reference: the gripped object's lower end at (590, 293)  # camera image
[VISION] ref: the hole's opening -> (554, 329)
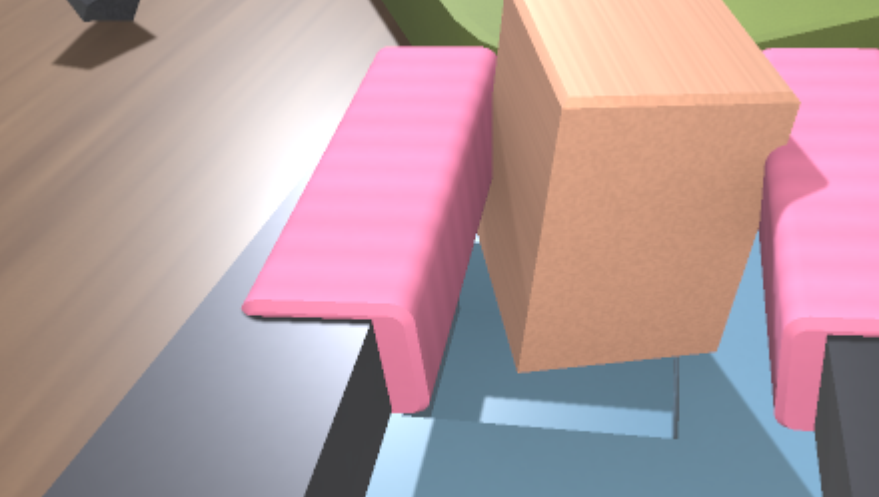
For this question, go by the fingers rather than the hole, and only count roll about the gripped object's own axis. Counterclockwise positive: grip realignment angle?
-21°
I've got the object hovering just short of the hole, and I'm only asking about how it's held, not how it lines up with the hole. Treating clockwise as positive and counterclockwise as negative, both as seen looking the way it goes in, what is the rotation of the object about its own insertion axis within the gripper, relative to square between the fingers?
-21°
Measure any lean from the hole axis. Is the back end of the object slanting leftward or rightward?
It slants rightward.
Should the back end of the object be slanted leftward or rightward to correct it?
It should be slanted leftward.
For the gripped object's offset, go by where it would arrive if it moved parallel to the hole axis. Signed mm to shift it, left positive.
2.9 mm
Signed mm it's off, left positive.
-2.9 mm
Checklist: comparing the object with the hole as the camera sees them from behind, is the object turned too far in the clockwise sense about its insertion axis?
No
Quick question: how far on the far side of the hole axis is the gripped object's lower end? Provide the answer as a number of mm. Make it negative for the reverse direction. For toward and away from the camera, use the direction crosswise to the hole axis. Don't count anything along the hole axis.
-0.5
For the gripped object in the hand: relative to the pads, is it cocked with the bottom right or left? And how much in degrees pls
left, 11 deg
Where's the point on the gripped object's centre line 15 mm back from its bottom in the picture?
(622, 144)
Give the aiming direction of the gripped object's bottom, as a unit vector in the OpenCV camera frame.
[-0.15, 0.79, 0.60]
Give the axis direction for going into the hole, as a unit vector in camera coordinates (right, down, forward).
[-0.01, 0.81, 0.59]
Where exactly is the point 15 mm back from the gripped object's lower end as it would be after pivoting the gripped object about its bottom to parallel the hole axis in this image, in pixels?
(594, 140)
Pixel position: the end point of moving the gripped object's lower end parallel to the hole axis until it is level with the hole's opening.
(589, 333)
